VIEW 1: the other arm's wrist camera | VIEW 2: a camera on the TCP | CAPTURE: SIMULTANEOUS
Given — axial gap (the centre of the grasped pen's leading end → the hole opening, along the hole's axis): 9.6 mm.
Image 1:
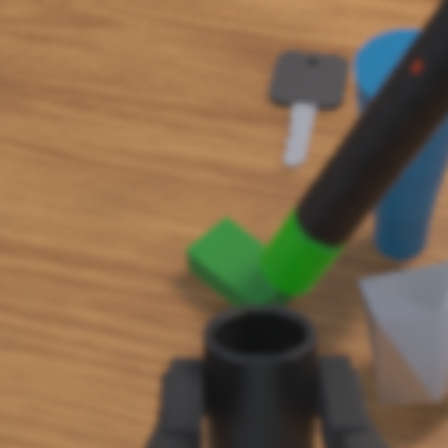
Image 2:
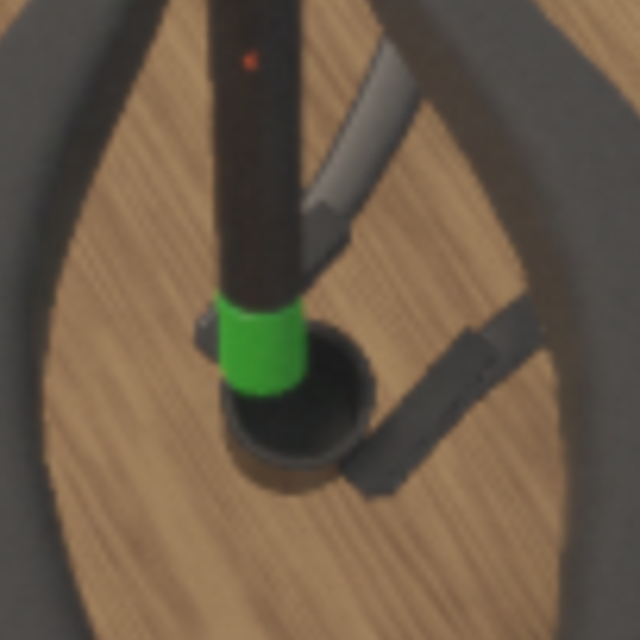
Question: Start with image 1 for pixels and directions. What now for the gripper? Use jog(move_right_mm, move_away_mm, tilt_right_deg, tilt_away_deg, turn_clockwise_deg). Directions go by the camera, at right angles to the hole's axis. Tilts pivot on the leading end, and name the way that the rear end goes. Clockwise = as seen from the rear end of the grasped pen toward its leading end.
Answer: jog(-4.1, -2.2, -25, 25, 0)
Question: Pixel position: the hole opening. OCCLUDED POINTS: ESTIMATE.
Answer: [260, 330]
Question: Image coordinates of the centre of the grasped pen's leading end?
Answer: [284, 272]
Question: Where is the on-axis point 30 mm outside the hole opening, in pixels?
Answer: [257, 159]
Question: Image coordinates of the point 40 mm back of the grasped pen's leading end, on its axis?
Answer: [407, 109]
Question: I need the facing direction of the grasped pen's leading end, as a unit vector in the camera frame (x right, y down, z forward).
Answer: [-0.37, 0.47, 0.80]
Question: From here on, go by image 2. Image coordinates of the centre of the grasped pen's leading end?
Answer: [262, 369]
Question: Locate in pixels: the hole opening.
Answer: [298, 392]
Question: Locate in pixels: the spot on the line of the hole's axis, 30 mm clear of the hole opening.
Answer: [306, 349]
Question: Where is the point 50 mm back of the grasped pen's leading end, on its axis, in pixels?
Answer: [255, 26]
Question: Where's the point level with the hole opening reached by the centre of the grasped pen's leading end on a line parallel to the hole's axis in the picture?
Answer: [262, 382]
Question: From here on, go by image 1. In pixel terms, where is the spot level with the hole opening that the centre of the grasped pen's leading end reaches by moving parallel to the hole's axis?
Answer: [284, 324]
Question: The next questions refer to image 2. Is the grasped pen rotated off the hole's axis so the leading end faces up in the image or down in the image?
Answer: down
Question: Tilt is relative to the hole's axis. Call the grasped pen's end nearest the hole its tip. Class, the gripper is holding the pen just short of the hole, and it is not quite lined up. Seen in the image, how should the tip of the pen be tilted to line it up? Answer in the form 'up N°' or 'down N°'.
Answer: up 34.9°
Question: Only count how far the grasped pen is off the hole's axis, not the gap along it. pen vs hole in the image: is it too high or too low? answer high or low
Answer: high
